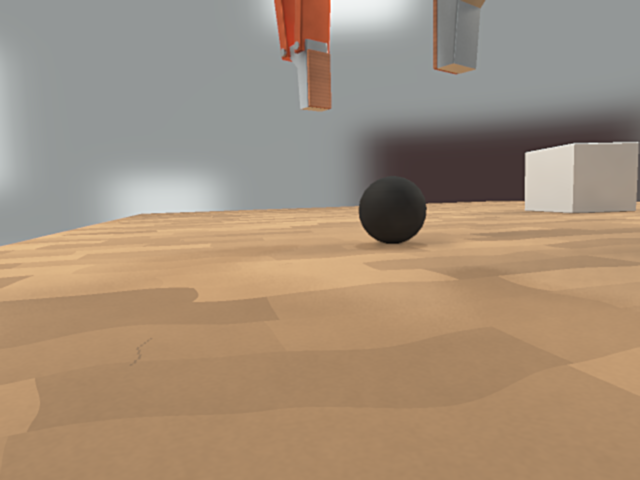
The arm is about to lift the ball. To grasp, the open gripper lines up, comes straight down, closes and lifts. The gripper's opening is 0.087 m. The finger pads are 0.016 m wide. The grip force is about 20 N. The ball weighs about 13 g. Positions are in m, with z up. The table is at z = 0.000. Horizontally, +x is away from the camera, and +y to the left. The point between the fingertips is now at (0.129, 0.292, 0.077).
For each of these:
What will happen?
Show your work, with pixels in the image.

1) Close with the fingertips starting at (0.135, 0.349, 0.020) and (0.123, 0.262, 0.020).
Open fingertips: (267, 208) and (434, 203)
Their height above the table: 0.020 m
Way in: clear.
The fingers overlap it by 0.015 m from their tips.
Width at the pads: 0.032 m
Once gripped, the pads press on it about 10° from head-on.
Weight: about 13 g
Center of mass: (392, 210), 0.001 m horizontally from the middle of where it's gripped
The pads can hold that.
Answer: It's held firmly, and lifts cleanly.
